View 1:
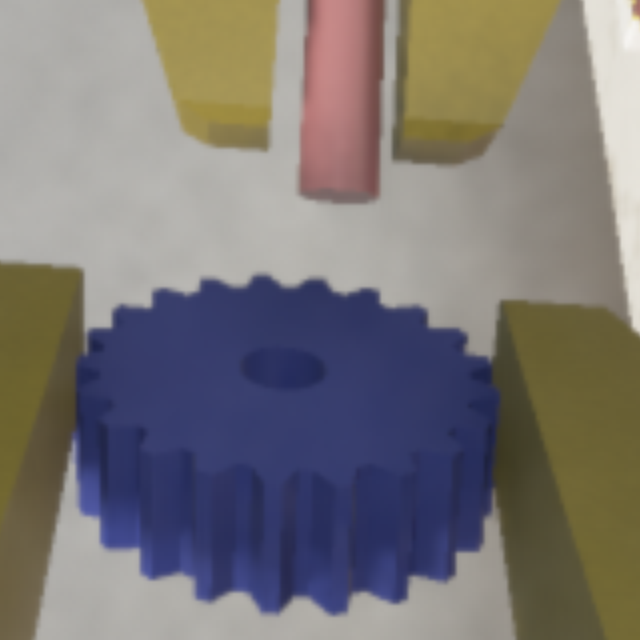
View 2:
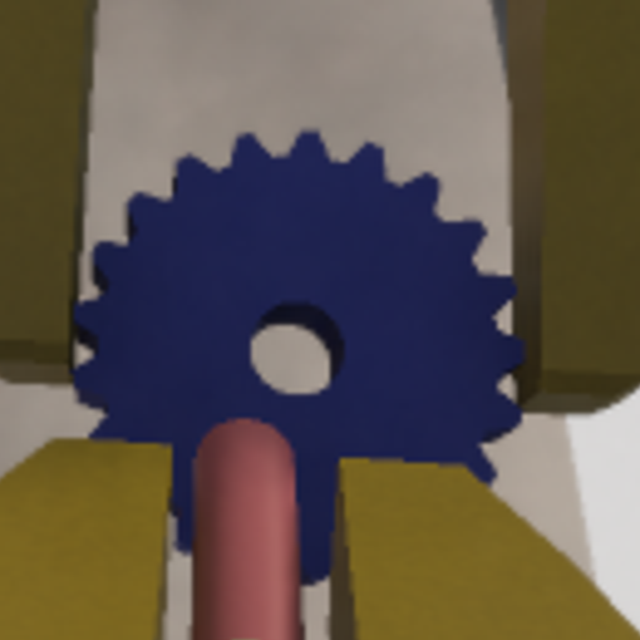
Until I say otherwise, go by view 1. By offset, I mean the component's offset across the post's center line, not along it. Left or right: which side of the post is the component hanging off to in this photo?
left
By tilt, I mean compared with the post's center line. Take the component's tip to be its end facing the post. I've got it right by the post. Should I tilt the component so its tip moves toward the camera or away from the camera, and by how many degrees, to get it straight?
Tip away from the camera, 33.8°
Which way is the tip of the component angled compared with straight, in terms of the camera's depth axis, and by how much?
Toward the camera, 33.8°
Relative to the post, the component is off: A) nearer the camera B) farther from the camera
A
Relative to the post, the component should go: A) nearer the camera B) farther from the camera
B
